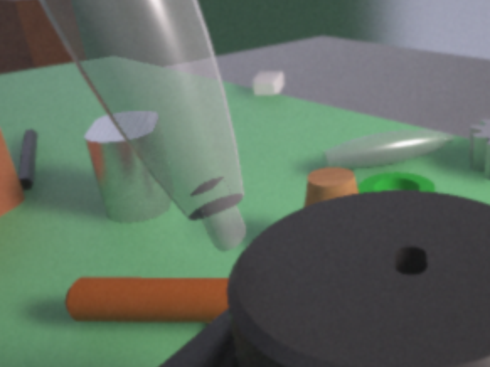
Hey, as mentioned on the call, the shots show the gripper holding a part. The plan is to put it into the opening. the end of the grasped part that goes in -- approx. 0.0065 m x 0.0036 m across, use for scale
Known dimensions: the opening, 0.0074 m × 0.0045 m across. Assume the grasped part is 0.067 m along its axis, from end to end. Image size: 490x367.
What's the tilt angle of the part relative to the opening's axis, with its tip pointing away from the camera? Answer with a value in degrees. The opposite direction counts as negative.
-8

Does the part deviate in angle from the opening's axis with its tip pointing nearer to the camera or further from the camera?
Nearer

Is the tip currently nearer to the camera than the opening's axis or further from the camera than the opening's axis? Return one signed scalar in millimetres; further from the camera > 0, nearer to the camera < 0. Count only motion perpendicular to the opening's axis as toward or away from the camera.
4.7

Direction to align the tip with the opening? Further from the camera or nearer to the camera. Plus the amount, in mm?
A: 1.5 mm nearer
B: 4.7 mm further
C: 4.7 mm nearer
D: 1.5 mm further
C

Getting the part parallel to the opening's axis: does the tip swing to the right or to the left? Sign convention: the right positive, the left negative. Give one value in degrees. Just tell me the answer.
-15

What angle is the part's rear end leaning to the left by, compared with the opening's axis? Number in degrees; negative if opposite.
15

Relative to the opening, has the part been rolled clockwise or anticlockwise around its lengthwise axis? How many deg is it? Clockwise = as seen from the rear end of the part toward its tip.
0 deg

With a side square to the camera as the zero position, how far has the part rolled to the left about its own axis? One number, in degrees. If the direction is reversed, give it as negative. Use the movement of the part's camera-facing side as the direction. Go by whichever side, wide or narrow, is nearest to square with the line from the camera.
26

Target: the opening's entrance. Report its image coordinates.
(410, 260)

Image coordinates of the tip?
(232, 242)

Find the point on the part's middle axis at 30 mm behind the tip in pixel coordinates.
(132, 19)

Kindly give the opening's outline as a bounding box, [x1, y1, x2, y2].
[394, 246, 427, 275]

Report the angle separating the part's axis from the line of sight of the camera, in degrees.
72 deg

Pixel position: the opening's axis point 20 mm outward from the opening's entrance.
(412, 119)

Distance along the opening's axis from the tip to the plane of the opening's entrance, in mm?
2.4 mm

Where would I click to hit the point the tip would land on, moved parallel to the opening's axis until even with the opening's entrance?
(235, 257)

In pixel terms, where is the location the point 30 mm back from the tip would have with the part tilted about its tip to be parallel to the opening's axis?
(194, 10)
